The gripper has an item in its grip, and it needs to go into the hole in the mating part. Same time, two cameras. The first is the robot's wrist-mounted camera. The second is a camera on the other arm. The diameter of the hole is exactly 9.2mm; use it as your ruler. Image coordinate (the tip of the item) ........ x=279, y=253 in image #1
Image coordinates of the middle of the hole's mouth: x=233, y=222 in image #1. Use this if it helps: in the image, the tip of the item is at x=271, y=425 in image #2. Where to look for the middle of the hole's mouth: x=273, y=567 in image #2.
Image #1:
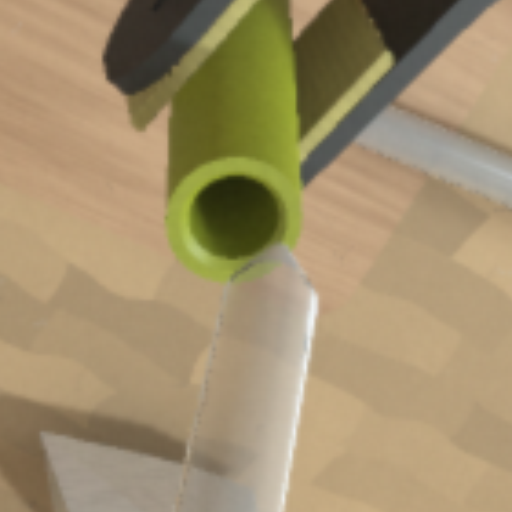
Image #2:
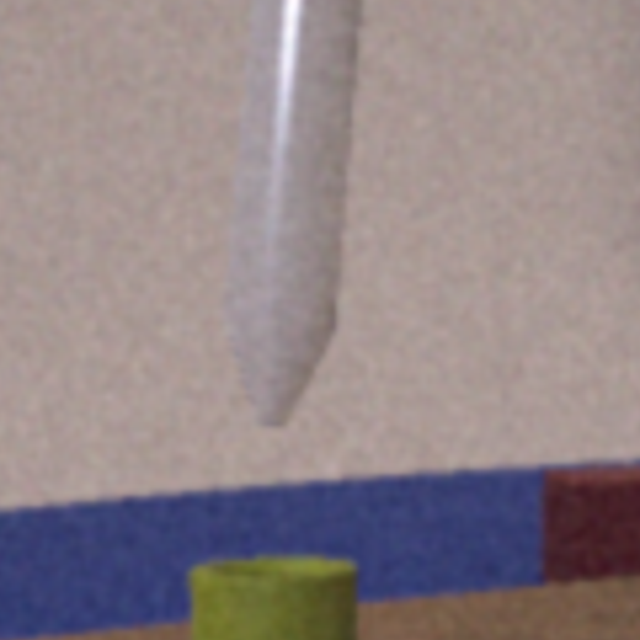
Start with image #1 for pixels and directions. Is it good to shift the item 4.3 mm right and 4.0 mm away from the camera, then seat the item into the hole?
Not yet. That move goes the wrong way. Tilt the item's back end 8° right, pivoting on its leading end. Shift the item 4.3 mm left and 4.0 mm away from the camera. Then slide it straight in.
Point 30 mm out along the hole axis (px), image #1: x=235, y=419
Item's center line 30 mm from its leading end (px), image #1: x=236, y=467
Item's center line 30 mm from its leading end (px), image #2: x=301, y=59
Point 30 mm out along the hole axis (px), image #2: x=264, y=203
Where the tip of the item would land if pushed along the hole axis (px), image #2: x=275, y=576
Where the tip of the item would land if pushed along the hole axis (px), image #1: x=276, y=182

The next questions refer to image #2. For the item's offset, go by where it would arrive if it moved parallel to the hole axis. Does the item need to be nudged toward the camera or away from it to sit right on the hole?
Away from it
